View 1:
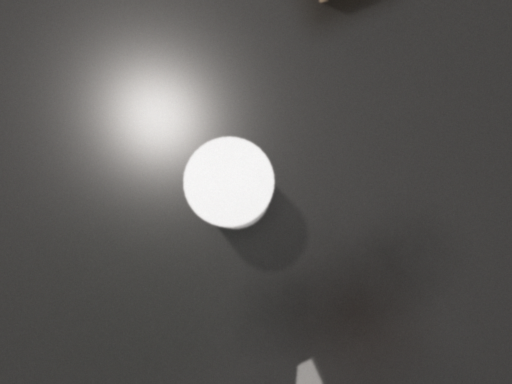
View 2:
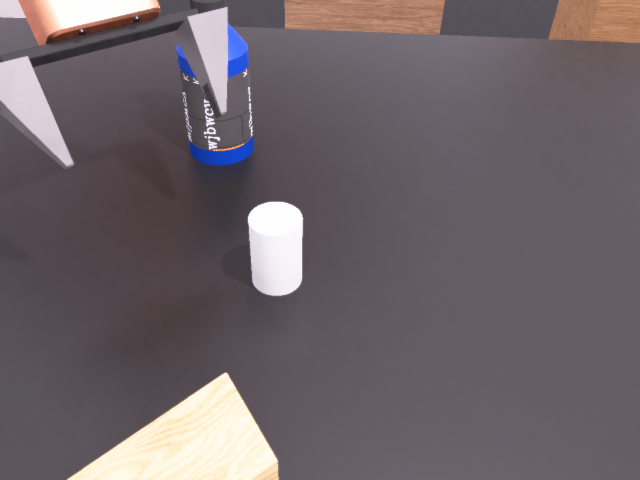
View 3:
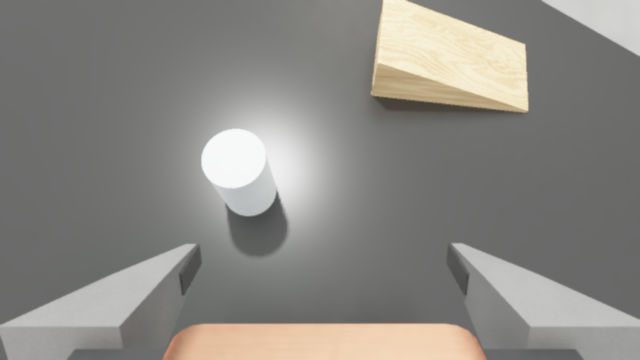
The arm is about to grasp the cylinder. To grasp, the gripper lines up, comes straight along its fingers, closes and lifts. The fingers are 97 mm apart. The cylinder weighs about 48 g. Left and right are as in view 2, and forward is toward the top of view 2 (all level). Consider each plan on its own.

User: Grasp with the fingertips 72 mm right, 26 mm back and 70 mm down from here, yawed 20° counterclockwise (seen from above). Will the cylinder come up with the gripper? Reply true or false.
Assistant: true

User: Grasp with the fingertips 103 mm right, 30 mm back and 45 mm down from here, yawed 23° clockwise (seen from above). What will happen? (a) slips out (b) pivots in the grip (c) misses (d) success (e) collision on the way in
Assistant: a

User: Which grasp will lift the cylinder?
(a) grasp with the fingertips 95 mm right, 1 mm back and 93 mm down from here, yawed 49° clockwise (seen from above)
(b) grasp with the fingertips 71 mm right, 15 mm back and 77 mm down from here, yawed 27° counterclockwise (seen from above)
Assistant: (b)

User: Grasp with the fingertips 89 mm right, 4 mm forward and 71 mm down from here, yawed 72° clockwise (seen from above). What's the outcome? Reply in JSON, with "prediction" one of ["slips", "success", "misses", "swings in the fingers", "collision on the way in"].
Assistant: {"prediction": "misses"}

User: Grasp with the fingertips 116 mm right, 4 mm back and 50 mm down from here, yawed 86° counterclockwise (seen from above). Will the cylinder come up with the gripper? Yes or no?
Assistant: No

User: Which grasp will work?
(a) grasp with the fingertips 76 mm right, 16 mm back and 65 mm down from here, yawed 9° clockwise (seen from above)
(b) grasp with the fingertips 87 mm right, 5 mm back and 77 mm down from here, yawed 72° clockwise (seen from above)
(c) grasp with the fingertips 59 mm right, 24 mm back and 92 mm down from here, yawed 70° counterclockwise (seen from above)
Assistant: (a)

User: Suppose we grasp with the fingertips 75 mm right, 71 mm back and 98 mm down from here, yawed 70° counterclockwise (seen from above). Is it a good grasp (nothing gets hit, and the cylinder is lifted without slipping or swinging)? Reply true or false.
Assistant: false

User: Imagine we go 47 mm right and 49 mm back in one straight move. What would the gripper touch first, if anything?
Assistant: Nothing
